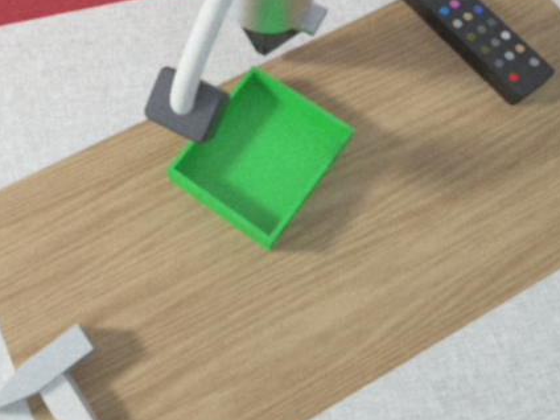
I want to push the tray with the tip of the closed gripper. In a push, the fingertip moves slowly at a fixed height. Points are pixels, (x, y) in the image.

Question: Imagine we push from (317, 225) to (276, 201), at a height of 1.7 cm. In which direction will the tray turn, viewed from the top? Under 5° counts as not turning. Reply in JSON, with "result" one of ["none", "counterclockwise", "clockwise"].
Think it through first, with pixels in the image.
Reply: In the image, it goes mostly left.
The center of mass is at (260, 157). Projected to the push's height, it's at (260, 152).
The push's line passes below the center of mass.
Pushing left, below the center of mass, turns it clockwise.
Answer: {"result": "clockwise"}
